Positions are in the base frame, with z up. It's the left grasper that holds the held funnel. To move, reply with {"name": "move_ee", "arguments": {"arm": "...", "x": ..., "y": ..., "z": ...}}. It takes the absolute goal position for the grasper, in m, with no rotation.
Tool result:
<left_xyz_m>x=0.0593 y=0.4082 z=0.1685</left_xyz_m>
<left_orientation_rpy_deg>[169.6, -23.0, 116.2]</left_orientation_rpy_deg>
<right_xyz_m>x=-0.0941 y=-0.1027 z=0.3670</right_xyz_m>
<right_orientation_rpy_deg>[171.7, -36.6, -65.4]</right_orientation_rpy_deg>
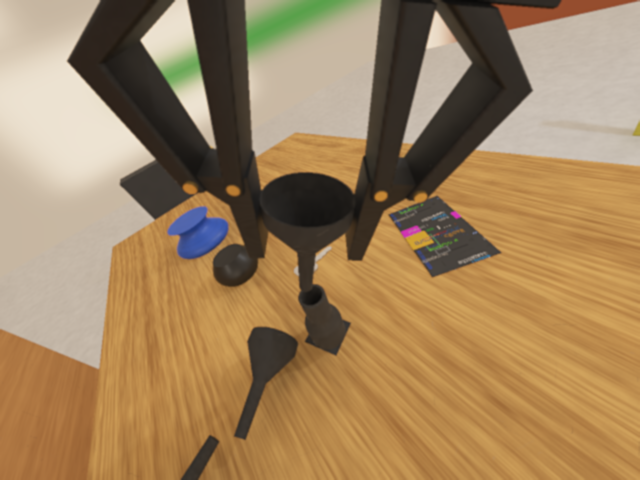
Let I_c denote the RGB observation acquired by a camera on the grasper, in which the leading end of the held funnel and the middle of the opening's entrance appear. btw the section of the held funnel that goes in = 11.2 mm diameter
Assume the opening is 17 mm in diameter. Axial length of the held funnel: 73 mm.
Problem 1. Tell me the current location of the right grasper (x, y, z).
x=-0.0941 y=-0.1027 z=0.3670
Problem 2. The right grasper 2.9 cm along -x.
{"name": "move_ee", "arguments": {"arm": "right", "x": -0.1231, "y": -0.1027, "z": 0.3670}}
